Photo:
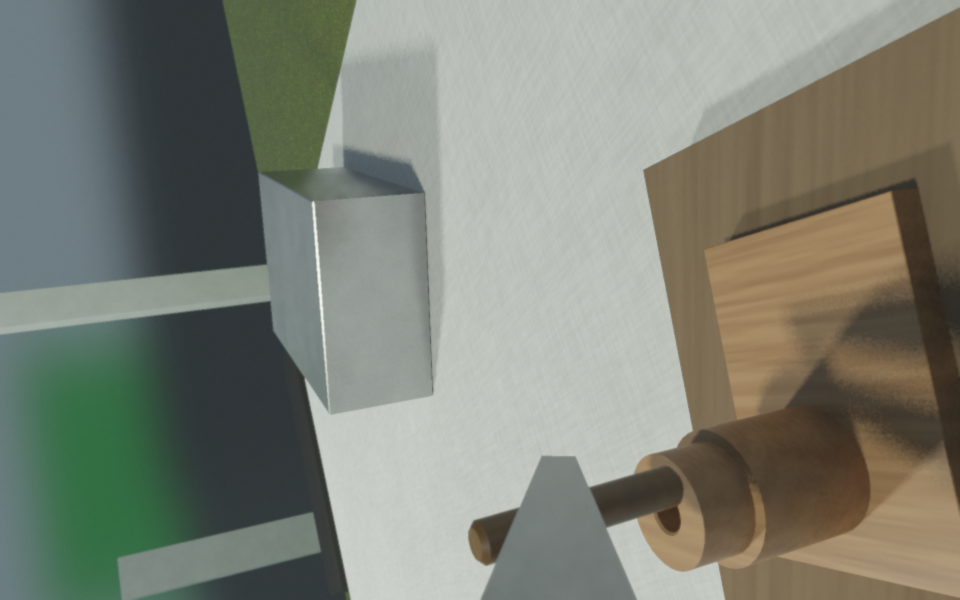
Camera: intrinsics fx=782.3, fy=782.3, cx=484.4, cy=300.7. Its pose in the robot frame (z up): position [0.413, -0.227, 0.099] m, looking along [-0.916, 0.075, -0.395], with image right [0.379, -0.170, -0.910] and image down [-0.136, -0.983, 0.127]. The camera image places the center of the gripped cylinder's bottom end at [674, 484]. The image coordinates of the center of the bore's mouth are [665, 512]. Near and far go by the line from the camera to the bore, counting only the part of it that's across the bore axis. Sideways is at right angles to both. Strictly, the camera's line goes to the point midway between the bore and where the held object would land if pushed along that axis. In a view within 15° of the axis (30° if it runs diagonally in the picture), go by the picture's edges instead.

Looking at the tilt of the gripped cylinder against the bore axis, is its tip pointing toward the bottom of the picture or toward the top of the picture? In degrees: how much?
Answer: Up, 1°

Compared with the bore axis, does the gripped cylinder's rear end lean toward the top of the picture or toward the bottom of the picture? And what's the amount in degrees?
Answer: Down, 1°

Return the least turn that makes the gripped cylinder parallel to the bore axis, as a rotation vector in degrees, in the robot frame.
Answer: [-1, -1, 0]

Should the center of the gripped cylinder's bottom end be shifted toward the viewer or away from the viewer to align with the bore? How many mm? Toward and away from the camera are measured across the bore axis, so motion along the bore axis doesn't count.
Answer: Away, 8 mm

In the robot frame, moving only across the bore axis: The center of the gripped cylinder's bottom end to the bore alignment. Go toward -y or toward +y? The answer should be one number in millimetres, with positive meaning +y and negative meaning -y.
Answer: -5

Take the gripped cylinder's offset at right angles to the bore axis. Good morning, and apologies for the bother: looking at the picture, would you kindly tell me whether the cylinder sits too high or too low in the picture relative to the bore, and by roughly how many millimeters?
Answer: Too high, by 4 mm

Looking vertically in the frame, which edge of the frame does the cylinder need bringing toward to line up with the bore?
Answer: The bottom edge

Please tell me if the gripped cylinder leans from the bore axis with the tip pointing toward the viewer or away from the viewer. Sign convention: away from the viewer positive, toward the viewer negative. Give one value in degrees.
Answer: 1

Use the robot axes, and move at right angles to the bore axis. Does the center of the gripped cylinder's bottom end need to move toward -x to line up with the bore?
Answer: Yes
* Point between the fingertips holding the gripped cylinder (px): [558, 496]
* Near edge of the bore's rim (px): [677, 509]
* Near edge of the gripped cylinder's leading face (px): [682, 481]
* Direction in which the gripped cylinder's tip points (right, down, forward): [0.90, -0.14, 0.41]
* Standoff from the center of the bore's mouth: 2 mm
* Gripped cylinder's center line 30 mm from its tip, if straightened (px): [491, 533]
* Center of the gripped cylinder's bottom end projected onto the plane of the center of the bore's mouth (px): [685, 481]
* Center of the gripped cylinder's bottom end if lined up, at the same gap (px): [655, 515]
